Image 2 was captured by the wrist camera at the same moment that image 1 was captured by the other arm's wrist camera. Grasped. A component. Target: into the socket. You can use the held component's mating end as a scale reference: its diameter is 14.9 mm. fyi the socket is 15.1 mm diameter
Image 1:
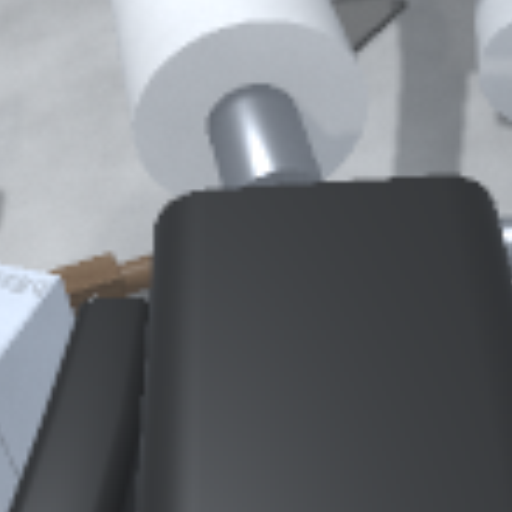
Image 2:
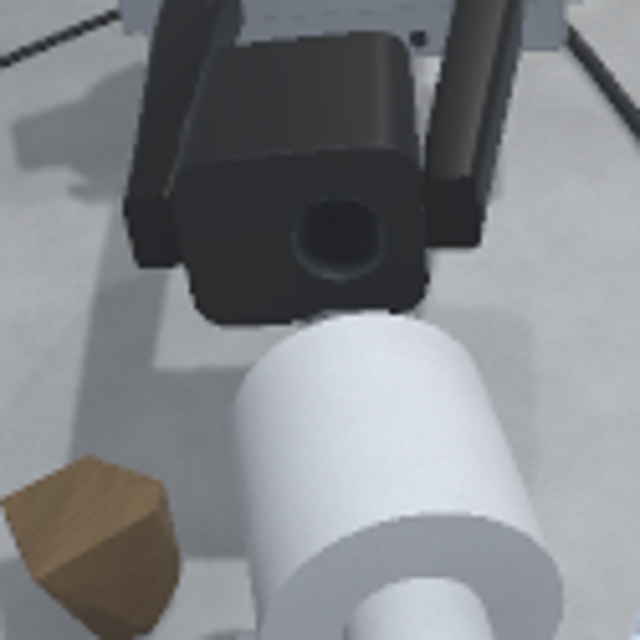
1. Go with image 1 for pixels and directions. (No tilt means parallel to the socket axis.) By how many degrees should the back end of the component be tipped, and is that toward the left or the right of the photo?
10°, toward the right.
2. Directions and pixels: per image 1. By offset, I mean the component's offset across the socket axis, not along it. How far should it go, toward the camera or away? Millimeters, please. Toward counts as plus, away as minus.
+6 mm
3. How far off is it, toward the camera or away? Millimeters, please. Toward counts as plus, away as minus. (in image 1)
-6 mm
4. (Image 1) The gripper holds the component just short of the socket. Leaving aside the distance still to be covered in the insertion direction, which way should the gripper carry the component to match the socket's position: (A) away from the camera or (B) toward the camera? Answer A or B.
B
